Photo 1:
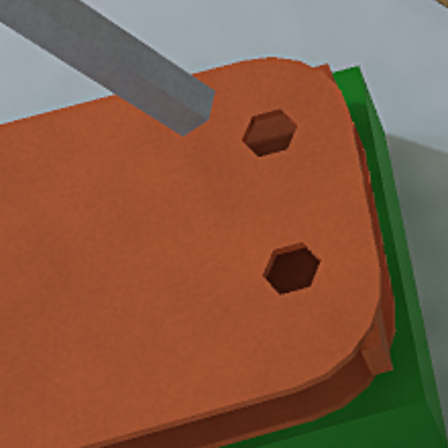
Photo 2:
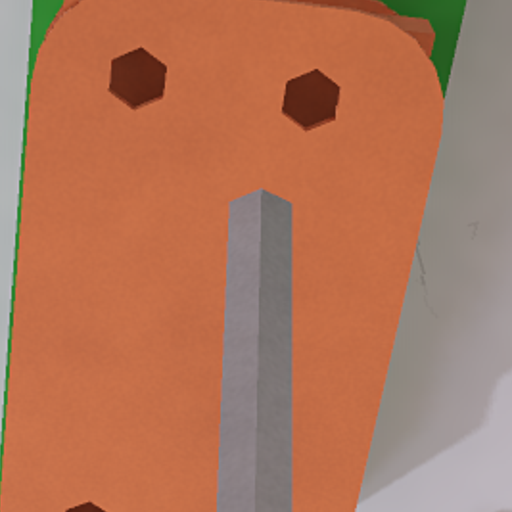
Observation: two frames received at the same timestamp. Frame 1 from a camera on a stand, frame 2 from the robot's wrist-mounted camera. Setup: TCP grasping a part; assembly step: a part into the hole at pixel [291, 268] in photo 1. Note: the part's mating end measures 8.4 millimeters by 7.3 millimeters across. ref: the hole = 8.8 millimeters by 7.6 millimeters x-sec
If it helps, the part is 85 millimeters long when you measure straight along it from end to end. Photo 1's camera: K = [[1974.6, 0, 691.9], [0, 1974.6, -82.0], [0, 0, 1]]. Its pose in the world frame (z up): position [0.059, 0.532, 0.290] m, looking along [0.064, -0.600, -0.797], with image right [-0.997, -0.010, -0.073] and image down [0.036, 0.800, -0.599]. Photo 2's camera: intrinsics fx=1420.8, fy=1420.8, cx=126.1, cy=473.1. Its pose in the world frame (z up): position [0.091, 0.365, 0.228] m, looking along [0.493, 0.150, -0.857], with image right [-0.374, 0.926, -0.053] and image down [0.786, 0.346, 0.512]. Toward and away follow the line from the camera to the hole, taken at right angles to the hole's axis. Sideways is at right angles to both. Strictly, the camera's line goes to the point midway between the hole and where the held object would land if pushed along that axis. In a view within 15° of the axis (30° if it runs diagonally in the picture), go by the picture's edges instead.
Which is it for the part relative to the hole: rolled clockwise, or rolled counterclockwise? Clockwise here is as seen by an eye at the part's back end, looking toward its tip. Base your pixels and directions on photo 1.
Counterclockwise
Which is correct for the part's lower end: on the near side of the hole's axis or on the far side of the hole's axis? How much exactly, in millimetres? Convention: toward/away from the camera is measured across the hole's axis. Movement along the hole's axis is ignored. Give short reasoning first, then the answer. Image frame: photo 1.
Photo 1: tip at [192, 109], hole at [291, 268]
Photo 2: tip at [260, 213], hole at [311, 100]
Let g be the gap along the axis, d the offset away from photo 1's camera, and s the offset to the right in photo 1
s ≈ -2.1 mm
In photo 1 it looks 25.1 mm out along the axis: 0.51 g + 0.86 d + 0.01 s = 25.1
In photo 2 it looks -8.4 mm across the axis (right is positive): -0.99 d + 0.1 s = -8.4
Solving: g = 35.3 mm, d = 8.3 mm
=> 8.3 mm to the far side
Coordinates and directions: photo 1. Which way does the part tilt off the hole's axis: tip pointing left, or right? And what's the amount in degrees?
20° right
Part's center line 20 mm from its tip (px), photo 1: [97, 47]
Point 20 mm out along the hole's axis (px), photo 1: [257, 201]
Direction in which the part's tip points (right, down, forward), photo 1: [0.40, 0.46, 0.79]
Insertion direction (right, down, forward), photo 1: [0.07, 0.60, 0.80]
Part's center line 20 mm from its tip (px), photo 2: [257, 335]
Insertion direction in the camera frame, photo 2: [0.05, -0.51, 0.86]
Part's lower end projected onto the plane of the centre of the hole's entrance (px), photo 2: [253, 123]
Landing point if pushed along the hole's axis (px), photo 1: [257, 232]
